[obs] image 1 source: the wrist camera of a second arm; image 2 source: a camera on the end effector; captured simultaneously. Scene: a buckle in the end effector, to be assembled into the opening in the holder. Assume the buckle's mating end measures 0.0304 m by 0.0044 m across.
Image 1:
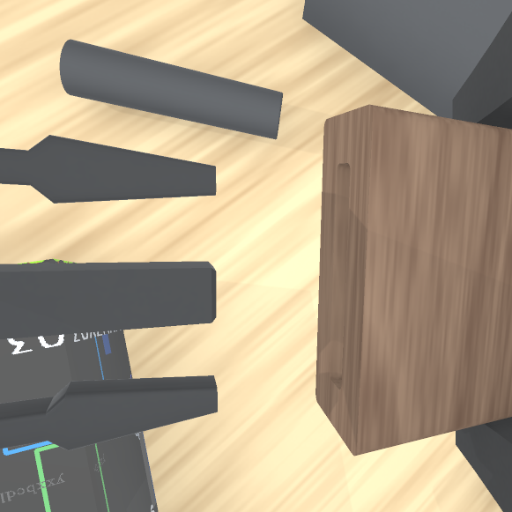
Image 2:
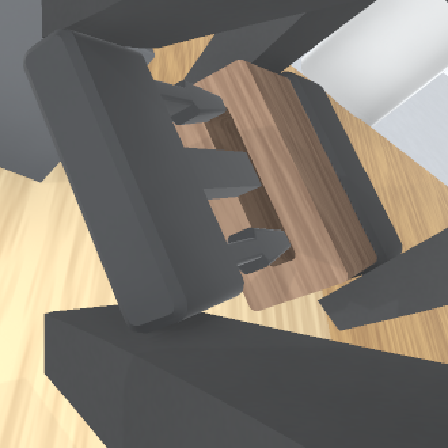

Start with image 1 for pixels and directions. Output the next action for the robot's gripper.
Shift the buckle 0.9 mm up in the image and 4.5 mm away from the camera. Then push it straight in.

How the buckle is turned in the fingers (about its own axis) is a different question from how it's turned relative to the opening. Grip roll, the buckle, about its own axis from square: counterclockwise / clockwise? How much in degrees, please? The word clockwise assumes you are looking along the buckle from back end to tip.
counterclockwise, 25°

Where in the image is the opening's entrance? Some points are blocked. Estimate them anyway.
(339, 278)

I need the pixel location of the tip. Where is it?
(214, 291)

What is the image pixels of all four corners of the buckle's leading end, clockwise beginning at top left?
(212, 166), (216, 165), (217, 414), (213, 397)

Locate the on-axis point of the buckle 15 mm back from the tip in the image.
(40, 298)

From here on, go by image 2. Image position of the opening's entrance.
(247, 184)

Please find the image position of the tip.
(242, 174)

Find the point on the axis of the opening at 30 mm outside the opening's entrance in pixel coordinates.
(185, 187)

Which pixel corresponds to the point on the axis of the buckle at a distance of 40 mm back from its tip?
(133, 175)

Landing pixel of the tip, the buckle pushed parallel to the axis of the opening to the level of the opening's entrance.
(270, 174)

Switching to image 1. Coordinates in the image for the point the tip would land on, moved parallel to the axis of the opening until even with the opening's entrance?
(350, 284)

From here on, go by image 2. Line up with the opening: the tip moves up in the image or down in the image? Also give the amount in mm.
down, 1.8 mm

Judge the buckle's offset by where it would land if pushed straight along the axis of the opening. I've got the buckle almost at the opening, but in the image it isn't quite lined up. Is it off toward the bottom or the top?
top
